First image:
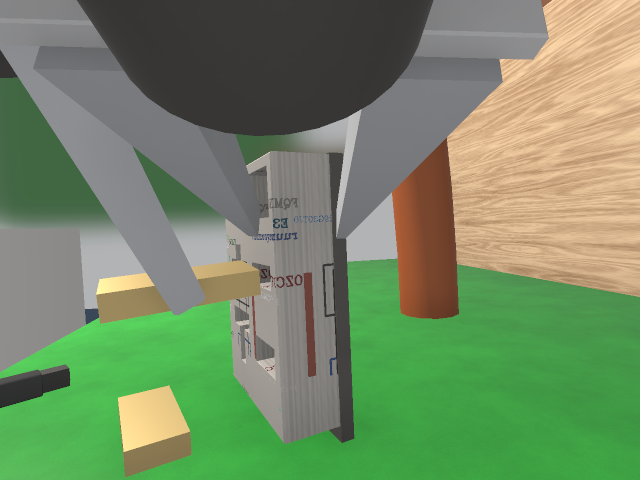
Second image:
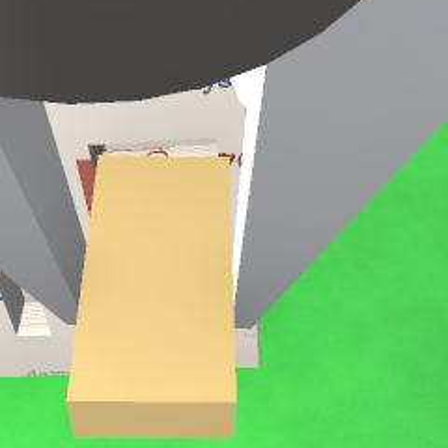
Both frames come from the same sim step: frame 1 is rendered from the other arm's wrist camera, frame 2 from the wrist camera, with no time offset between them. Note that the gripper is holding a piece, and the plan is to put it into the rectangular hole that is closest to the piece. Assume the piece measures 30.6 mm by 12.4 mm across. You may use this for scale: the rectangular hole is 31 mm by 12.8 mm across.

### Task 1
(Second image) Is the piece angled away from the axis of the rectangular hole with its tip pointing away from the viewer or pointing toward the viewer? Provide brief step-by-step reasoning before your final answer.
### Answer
Tip at [164, 176]
50 mm back along its center line: [156, 341]
If it were straight, that would be at [151, 333]
The difference has a component of 7.8 px away from the viewer
At about 3.3 px/mm, that's 7.8 / 3.3 = 2.4 mm
Its tail end leans asin(2.4 / 50) = 3° that way, so its tip points toward the viewer
Answer: Toward
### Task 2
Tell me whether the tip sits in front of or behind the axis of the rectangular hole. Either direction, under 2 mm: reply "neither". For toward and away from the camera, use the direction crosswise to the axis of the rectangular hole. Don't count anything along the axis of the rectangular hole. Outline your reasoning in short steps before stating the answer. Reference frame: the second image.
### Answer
The second image: tip at [164, 176], rectangular hole at [155, 163]
The first image: tip at [250, 276], rectangular hole at [260, 275]
Let g be the gap along the axis, d the offset away from the second image's camera, and s the offset to the right in the second image
s ≈ 2.6 mm
In the second image it looks 2.9 mm out along the axis: 0.6 g + 0.8 d - 0.01 s = 2.9
In the first image it looks 5.4 mm out along the axis: 0.95 g + 0.1 d - 0.29 s = 5.4
Solving: g = 6.6 mm, d = -1.3 mm
Answer: neither
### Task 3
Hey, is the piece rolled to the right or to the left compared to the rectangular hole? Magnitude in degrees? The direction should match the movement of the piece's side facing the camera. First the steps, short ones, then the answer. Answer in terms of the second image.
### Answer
Across its tip, its midline runs from [100, 176] to [228, 177]
Matched to the rectangular hole, that would run from [101, 180] to [228, 172]
So it's rolled about 6° to the right
Answer: 6° right
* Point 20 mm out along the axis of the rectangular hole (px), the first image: [223, 279]
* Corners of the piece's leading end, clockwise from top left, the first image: [241, 260], [259, 270], [260, 294], [242, 281]
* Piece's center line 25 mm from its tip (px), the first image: [201, 283]
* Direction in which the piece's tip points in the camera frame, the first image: [0.88, -0.11, 0.46]
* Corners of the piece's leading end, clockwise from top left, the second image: [98, 155], [229, 157], [227, 197], [102, 195]
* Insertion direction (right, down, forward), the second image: [0.01, -0.75, 0.66]
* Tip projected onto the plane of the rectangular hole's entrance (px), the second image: [165, 160]
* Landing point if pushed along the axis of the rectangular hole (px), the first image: [262, 275]
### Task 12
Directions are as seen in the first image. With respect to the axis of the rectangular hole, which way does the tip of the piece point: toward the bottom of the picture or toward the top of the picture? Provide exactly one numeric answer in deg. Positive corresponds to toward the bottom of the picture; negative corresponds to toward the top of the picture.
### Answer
-3
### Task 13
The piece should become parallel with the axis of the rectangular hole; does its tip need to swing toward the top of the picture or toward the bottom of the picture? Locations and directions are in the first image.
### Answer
Down
